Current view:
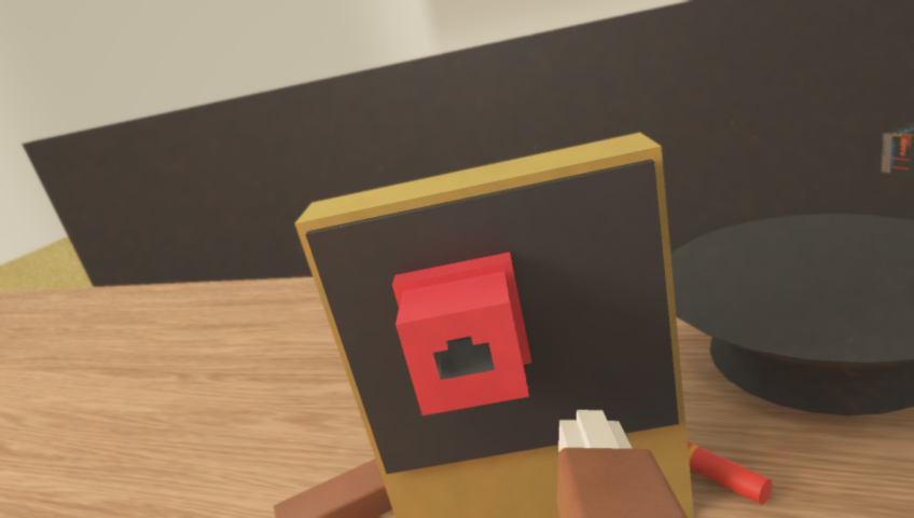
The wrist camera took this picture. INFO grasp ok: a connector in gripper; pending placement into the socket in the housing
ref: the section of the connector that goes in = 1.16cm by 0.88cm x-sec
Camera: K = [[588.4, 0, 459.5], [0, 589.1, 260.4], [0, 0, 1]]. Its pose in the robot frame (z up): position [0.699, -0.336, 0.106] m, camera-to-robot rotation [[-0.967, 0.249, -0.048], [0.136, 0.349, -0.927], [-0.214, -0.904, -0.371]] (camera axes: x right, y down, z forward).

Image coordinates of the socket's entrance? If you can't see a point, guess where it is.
(464, 361)
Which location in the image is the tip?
(588, 435)
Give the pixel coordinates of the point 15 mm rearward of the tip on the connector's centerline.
(603, 476)
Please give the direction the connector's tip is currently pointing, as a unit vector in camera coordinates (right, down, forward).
[0.04, -0.19, 0.98]
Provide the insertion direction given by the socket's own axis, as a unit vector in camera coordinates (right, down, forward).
[0.00, -0.38, 0.92]
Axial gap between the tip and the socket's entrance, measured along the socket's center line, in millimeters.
11.3 mm
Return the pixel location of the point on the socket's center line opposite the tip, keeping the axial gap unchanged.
(464, 392)
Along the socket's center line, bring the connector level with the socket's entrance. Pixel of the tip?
(578, 401)
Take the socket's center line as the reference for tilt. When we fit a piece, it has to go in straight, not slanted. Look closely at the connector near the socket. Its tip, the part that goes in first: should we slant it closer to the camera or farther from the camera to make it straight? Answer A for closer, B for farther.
A
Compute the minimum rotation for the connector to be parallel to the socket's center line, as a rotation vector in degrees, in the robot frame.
[-11, 2, -1]
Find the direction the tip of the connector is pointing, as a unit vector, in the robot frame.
[-0.13, -0.97, -0.20]
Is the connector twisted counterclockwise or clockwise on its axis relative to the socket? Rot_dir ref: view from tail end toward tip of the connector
clockwise
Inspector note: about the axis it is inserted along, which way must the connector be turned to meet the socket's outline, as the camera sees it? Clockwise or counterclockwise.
counterclockwise
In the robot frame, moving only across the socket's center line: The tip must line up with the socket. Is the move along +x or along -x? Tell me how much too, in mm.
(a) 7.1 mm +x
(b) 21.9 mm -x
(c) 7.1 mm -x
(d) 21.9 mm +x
d
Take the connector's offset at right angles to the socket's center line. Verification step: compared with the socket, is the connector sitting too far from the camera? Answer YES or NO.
YES
